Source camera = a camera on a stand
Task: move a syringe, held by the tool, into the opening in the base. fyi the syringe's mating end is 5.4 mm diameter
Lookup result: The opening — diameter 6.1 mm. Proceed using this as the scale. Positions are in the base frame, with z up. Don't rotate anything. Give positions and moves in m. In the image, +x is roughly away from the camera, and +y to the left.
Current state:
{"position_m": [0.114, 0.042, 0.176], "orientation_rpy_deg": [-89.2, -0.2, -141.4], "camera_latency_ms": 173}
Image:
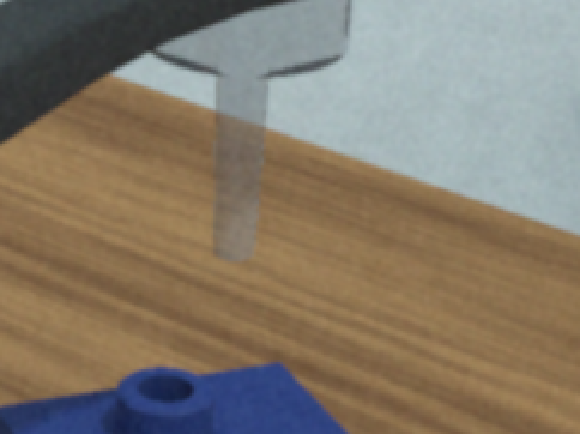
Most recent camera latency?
173 ms

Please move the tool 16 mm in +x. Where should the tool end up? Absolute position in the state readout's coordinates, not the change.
[0.130, 0.042, 0.176]

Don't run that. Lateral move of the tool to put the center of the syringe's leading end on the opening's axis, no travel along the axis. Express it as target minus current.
[-0.002, 0.006, 0.000]
